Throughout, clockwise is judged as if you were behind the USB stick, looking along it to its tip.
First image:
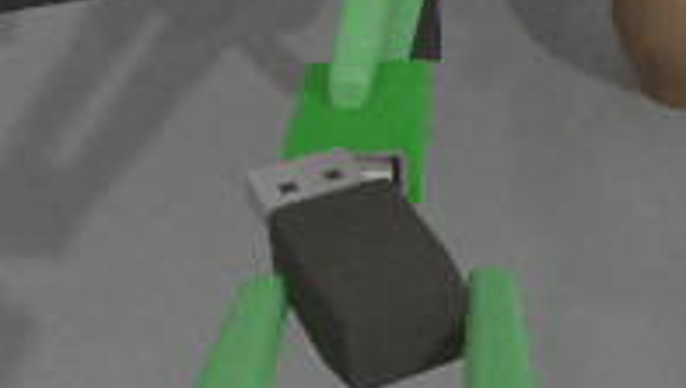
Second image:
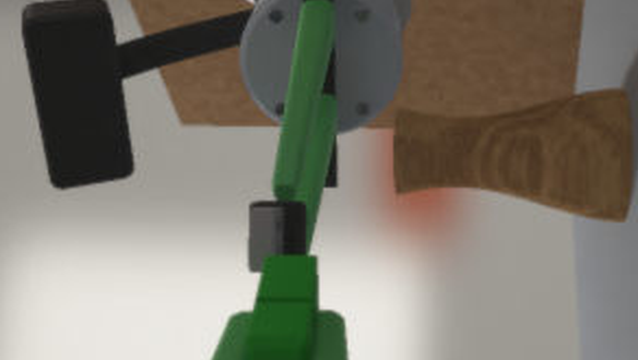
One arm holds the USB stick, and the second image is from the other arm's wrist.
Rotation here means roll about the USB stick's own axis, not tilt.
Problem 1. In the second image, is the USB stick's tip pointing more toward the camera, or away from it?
Toward
